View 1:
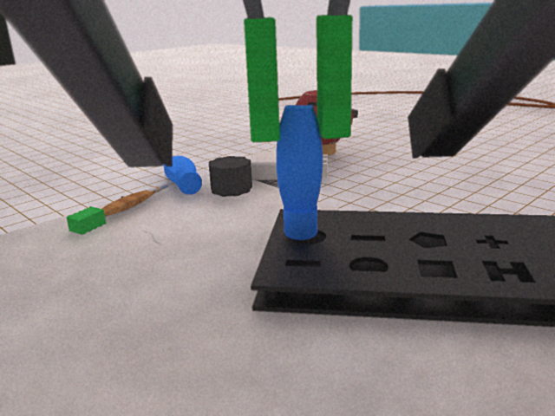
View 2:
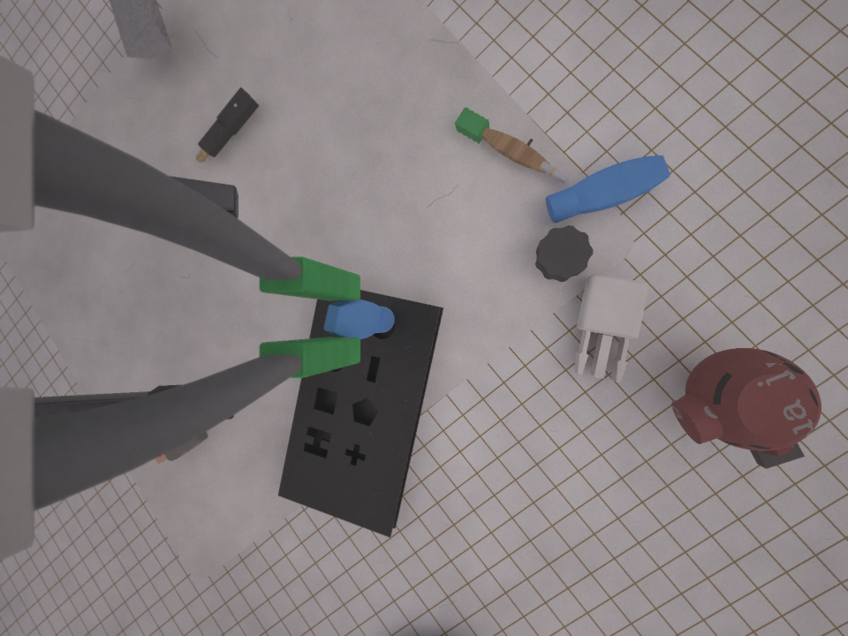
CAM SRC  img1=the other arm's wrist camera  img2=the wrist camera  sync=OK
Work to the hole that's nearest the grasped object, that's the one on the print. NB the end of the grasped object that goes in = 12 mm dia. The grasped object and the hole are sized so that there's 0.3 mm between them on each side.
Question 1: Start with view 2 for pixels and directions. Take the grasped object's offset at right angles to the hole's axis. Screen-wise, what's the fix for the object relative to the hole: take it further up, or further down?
Take it further down on the screen.
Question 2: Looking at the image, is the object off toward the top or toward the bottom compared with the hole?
It's off toward the top of the image.
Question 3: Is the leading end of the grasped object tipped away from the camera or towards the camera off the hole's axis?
Towards
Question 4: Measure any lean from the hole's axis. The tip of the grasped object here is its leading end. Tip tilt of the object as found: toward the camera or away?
As found, the tip is tilted 2° toward the camera.
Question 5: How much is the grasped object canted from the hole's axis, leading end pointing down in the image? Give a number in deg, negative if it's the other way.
0
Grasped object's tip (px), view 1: (300, 232)
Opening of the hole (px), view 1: (309, 236)
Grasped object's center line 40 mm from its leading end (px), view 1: (298, 124)
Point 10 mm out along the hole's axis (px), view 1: (308, 210)
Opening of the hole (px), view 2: (382, 325)
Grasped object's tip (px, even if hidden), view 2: (382, 319)
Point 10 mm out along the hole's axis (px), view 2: (374, 326)
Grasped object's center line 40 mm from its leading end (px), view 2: (340, 318)
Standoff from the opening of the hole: 1 mm
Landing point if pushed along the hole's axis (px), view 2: (383, 319)
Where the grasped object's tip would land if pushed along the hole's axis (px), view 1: (300, 235)
